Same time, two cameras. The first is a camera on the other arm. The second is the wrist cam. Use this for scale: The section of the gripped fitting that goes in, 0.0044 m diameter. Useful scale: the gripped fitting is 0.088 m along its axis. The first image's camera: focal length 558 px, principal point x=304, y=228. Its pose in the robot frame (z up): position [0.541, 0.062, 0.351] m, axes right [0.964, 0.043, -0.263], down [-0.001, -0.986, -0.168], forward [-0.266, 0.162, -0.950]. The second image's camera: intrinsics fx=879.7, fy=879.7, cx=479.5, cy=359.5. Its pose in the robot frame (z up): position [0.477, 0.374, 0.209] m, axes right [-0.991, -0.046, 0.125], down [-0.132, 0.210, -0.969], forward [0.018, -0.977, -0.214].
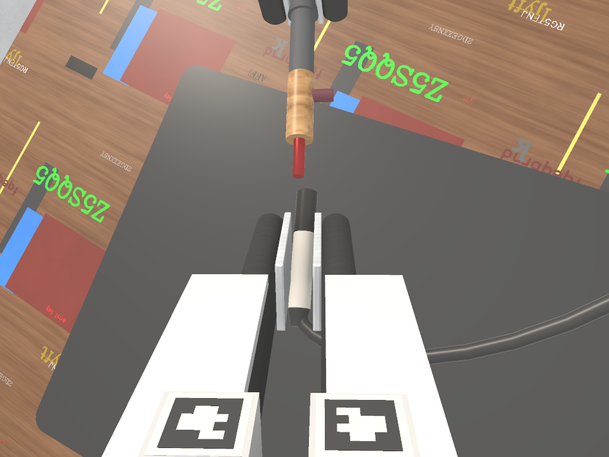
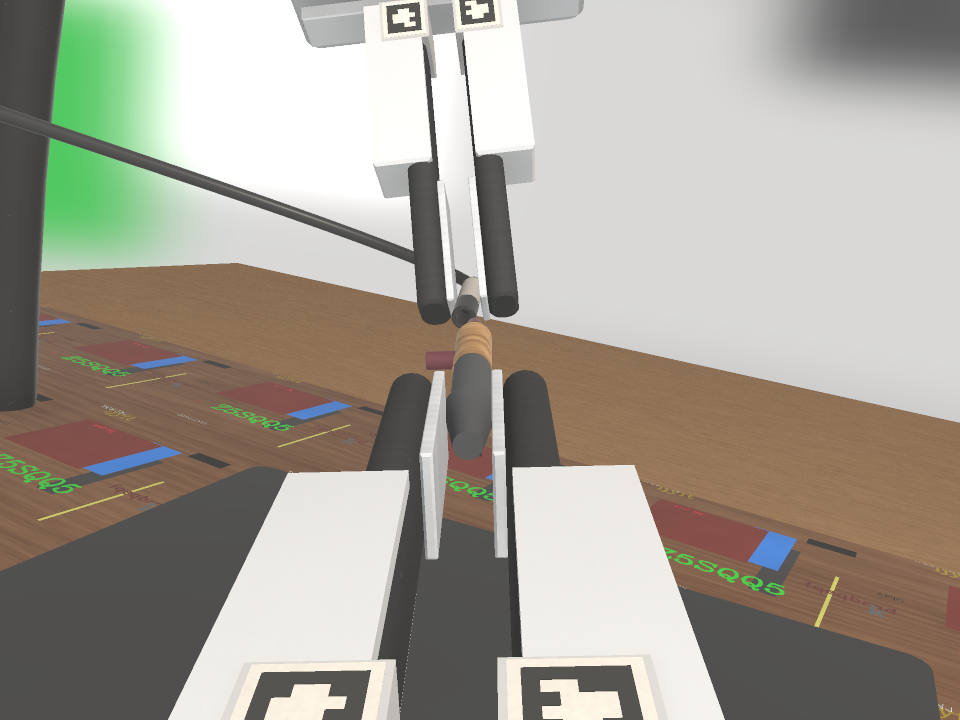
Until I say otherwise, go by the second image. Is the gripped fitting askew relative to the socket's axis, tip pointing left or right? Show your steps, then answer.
Tip at x=474, y=324
50 mm back along its center line: x=471, y=382
If it were straight, that would be at x=462, y=377
The difference has a component of 10.6 px right
At about 4.04 px/mm, that's 10.6 / 4.04 = 2.6 mm
Its tail end leans asin(2.6 / 50) = 3° that way, so its tip points left
Answer: Left
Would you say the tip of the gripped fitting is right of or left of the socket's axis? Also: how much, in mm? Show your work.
Tip at x=474, y=324, socket at x=463, y=317
Gap along the axis ≈ 5.7 mm
Pushed straight in, it lands at x=475, y=319
Its miss has a component of 12.4 px right
Scale that way ≈ 3.25 px/mm
Offset = 12.4 / 3.25 = 3.8 mm
Answer: Right, 3.8 mm
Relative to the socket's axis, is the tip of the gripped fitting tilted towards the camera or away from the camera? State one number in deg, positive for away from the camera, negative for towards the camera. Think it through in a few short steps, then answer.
Tip at x=474, y=324
50 mm back along its center line: x=471, y=382
If it were straight, that would be at x=462, y=377
The difference has a component of 2.6 px away from the camera
At about 3.82 px/mm, that's 2.6 / 3.82 = 0.7 mm
Its tail end leans asin(0.7 / 50) = 1° that way, so its tip points towards the camera
Answer: -1
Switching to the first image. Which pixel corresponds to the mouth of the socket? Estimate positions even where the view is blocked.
x=307, y=191
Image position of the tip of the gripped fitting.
x=298, y=176
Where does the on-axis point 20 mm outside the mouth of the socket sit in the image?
x=311, y=139
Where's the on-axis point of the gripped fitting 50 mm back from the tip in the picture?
x=301, y=56
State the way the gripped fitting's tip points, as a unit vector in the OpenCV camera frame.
[-0.02, 0.96, -0.28]
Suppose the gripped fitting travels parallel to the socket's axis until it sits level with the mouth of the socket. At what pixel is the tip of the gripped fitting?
x=297, y=191
